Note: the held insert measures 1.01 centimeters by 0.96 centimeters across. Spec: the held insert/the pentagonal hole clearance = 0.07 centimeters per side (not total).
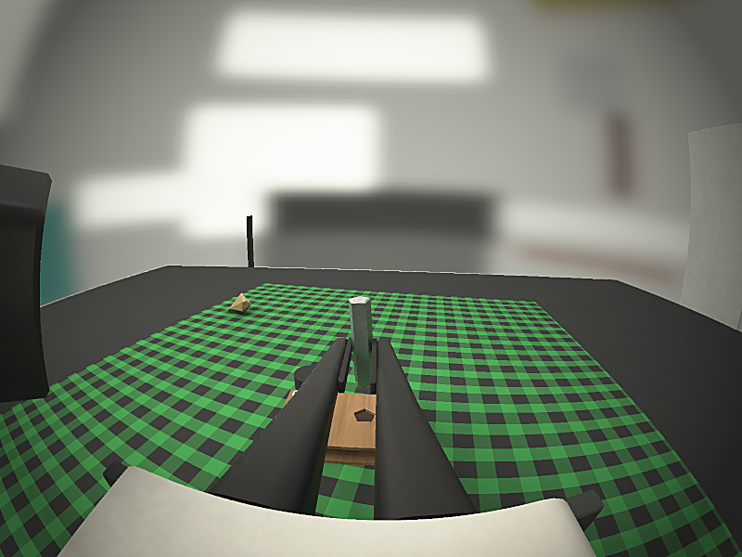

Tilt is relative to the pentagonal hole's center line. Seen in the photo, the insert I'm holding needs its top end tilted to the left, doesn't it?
No

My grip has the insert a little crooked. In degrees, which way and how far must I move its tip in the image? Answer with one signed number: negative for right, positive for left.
4°
